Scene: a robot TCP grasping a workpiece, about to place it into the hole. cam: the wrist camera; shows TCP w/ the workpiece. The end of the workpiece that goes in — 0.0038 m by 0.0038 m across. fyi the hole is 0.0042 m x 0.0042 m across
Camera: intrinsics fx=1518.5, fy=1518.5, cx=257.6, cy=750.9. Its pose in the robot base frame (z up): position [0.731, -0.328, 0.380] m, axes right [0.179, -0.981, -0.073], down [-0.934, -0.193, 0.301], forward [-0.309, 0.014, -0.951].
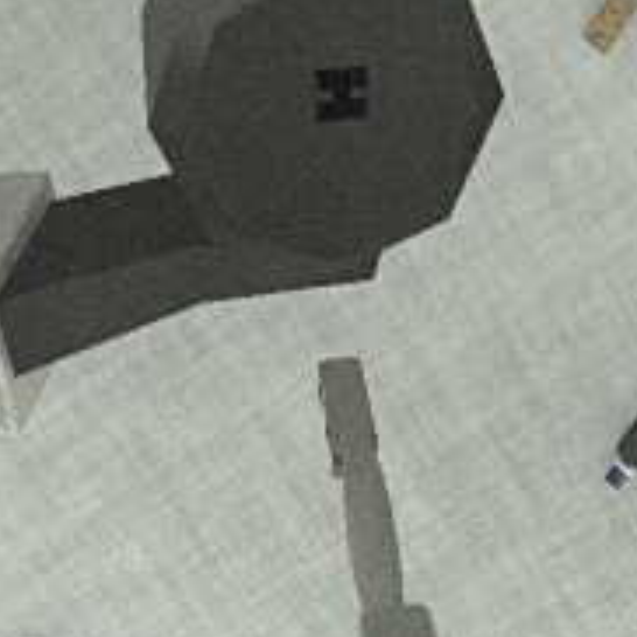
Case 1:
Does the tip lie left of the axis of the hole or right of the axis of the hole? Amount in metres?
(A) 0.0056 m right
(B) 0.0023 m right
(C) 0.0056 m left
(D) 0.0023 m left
C

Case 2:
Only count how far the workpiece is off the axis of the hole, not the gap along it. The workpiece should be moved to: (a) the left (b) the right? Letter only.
b

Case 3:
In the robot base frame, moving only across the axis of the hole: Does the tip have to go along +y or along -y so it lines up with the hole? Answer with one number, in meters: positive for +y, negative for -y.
0.0034

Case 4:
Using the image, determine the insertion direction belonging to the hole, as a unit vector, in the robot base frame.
[0.45, 0.22, -0.87]

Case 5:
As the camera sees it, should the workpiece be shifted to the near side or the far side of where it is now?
the near side

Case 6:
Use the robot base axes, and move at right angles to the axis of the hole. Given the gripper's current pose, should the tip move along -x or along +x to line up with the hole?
+x

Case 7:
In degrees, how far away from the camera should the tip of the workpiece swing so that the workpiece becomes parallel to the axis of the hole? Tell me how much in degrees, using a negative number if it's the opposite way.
0

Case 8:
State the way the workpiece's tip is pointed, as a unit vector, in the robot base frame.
[0.44, 0.22, -0.87]
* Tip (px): [337, 368]
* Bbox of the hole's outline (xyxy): [315, 66, 368, 121]
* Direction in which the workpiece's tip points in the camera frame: [-0.07, -0.72, 0.69]
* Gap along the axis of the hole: 0.0015 m
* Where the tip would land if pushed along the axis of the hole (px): [335, 360]
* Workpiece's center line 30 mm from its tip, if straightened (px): [380, 579]
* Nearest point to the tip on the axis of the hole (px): [344, 102]
